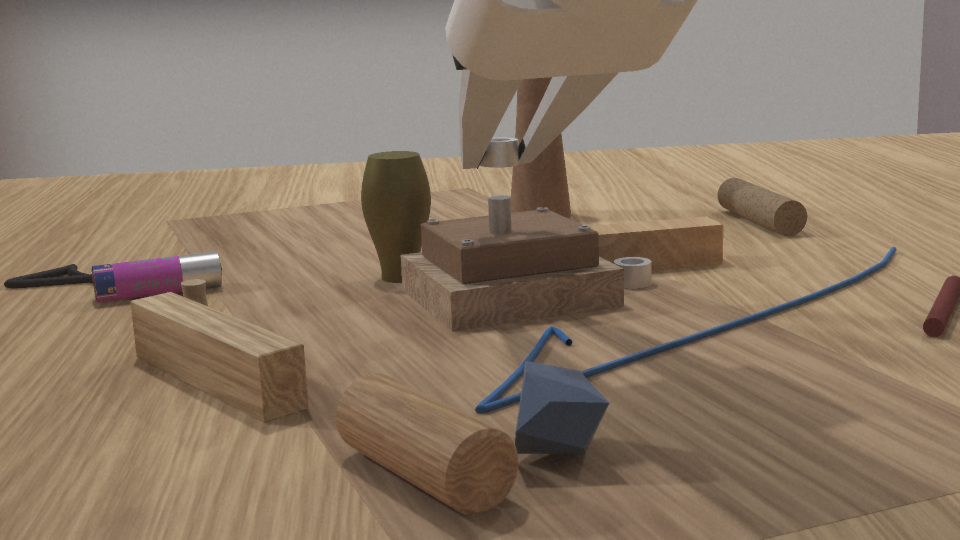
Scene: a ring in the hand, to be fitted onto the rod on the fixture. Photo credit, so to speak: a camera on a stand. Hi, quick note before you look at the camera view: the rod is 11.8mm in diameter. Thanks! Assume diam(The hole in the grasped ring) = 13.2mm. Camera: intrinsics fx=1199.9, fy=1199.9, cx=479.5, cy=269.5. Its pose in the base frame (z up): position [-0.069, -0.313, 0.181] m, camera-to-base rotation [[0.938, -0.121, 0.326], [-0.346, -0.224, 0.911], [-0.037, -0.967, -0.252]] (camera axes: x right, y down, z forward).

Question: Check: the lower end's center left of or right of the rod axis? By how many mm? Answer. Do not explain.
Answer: Right, 0.1 mm
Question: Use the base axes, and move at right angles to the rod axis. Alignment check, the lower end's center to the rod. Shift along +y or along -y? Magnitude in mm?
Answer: +y, 0.1 mm
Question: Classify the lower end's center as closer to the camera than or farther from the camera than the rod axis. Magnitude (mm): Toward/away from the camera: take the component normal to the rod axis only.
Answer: Can't tell exactly from this view: probably between 3.0 mm closer and 8.0 mm farther. A closer look or another angle would help.
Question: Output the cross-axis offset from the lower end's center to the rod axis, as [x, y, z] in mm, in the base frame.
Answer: [0.0, 0.1, 0.0]
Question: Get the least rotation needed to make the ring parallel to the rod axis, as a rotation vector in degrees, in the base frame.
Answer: [2, -2, 0]
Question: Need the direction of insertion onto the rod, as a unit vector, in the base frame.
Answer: [0.00, 0.00, -1.00]
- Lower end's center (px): (498, 165)
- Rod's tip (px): (499, 197)
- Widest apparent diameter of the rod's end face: 22 px
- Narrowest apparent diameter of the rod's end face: 4 px
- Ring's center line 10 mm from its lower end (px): (498, 145)
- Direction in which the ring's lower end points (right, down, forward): [0.01, 0.98, 0.21]
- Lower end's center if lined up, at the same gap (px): (498, 165)
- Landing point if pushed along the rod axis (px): (499, 197)
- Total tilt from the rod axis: 3°
